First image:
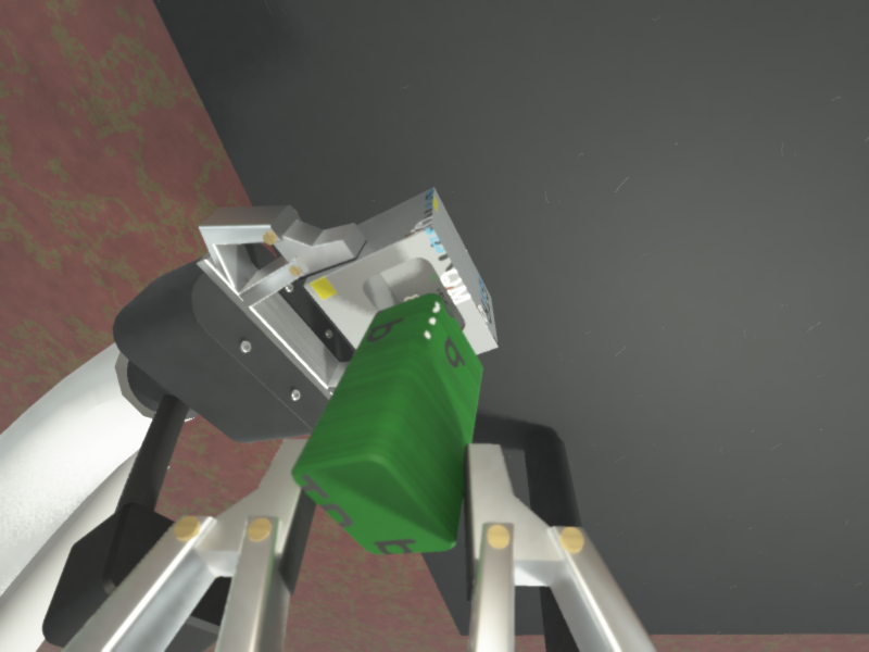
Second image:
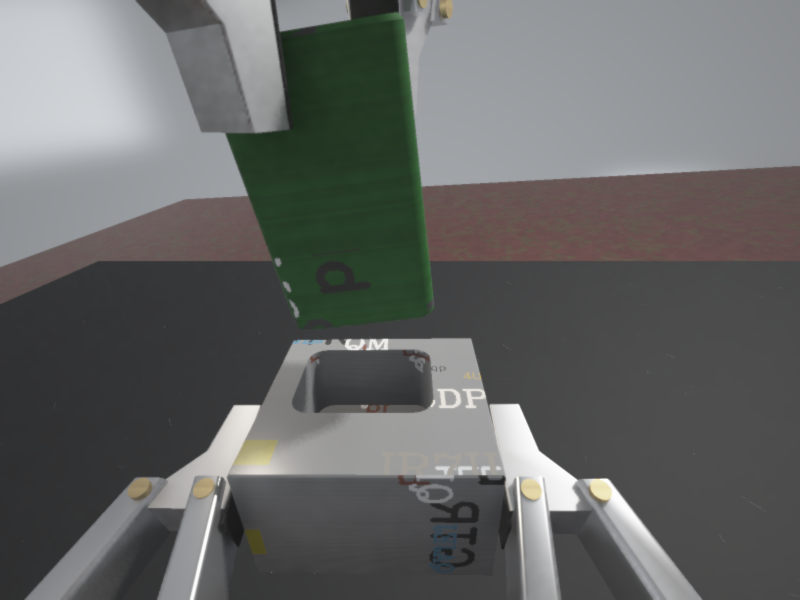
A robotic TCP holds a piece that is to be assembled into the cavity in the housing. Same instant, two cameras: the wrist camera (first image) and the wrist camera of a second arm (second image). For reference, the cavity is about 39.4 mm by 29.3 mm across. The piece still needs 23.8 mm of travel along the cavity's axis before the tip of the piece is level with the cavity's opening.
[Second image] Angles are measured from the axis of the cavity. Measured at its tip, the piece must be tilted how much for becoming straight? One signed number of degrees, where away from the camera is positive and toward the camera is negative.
-7°
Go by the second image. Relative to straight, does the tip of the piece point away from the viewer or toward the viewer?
away
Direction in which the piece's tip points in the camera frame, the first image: [0.19, -0.59, 0.79]
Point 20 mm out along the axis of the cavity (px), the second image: [361, 319]
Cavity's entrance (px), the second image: [365, 377]
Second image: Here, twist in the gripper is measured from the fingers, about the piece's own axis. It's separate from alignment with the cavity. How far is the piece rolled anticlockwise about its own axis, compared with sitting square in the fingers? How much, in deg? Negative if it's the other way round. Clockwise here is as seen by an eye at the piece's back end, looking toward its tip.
29
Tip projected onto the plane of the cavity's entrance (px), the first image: [431, 303]
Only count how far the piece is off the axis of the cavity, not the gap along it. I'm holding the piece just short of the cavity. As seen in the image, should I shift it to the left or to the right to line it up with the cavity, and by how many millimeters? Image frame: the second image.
To the left, 2.1 mm
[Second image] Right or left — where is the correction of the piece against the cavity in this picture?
Left
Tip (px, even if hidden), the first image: [429, 342]
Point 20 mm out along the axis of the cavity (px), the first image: [412, 339]
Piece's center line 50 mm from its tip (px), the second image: [323, 105]
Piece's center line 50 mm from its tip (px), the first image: [390, 464]
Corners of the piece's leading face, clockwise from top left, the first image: [373, 314], [437, 291], [483, 370], [423, 386]
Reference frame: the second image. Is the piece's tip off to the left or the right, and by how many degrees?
The right, 7°
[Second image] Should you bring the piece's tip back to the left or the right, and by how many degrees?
The left, 7°
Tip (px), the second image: [366, 296]
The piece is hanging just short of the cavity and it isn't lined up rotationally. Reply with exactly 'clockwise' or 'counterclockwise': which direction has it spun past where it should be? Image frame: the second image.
counterclockwise
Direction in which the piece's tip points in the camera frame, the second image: [0.13, 0.81, 0.57]
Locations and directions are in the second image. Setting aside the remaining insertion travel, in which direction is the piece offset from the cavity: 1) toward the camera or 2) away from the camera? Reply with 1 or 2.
2
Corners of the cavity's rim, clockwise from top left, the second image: [311, 350], [429, 349], [434, 412], [286, 413]
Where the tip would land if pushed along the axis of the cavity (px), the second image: [371, 364]
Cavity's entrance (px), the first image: [415, 307]
